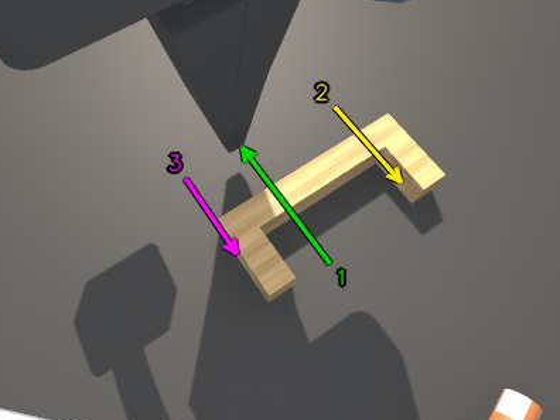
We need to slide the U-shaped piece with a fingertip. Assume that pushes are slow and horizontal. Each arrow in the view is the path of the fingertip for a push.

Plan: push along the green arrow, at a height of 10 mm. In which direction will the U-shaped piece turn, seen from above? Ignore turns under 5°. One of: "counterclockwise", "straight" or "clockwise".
clockwise
